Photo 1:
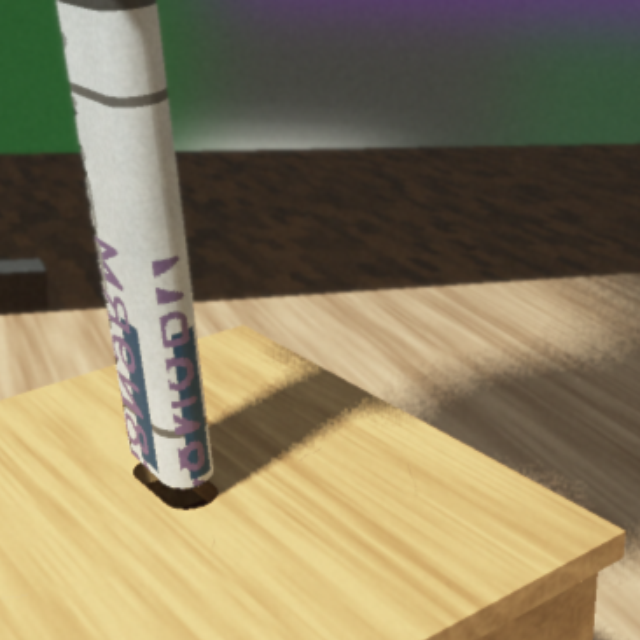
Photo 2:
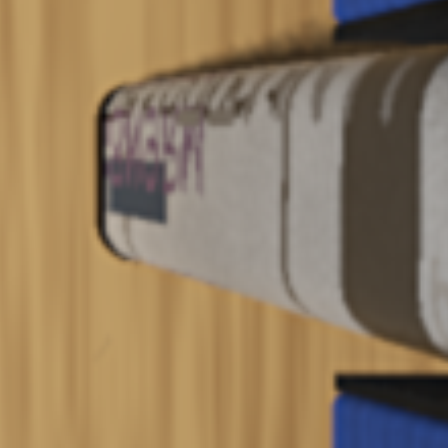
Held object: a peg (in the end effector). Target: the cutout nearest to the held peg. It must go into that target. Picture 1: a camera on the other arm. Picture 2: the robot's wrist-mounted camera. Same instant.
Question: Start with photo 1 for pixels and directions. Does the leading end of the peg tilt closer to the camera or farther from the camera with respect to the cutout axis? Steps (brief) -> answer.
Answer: Leading end at (171, 464)
50 mm back along its center line: (132, 191)
If it were straight, that would be at (137, 185)
The difference has a component of 4.3 px closer to the camera
At about 1.65 px/mm, that's 4.3 / 1.65 = 2.6 mm
Its rear end leans asin(2.6 / 50) = 3° that way, so its leading end points farther from the camera
Final answer: farther

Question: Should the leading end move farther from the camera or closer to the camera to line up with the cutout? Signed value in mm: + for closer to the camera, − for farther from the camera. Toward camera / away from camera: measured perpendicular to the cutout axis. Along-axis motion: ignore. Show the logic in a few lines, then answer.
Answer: Photo 1: leading end at (171, 464), cutout at (174, 481)
Photo 2: leading end at (143, 170), cutout at (136, 171)
Let g be the gap along the axis, d the offset away from photo 1's camera, and s the offset to the right in photo 1
s ≈ -0.2 mm
In photo 1 it looks 3.1 mm out along the axis: 0.86 g + 0.5 d = 3.1
In photo 2 it looks -0.1 mm across the axis (down is positive): -0.88 d + 0.48 s = -0.1
Solving: g = 3.6 mm, d = 0.0 mm
Final answer: 0.0

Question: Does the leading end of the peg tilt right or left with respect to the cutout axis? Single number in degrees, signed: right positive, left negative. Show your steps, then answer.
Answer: Leading end at (171, 464)
50 mm back along its center line: (132, 191)
If it were straight, that would be at (137, 185)
The difference has a component of 6.0 px left
At about 6.49 px/mm, that's 6.0 / 6.49 = 0.9 mm
Its rear end leans asin(0.9 / 50) = 1° that way, so its leading end points right
Final answer: 1

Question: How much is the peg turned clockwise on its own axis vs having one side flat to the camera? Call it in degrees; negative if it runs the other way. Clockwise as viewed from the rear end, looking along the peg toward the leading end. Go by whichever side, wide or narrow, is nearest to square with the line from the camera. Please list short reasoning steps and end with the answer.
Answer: Across its leading end, its midline runs from (153, 471) to (188, 457)
Square to the camera, that would run from (151, 467) to (191, 460)
So it's rolled about 24° counterclockwise
Final answer: -24
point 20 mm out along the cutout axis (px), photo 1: (162, 379)
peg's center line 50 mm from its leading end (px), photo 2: (279, 184)
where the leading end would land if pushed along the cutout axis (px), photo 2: (134, 171)
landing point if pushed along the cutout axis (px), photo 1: (173, 481)
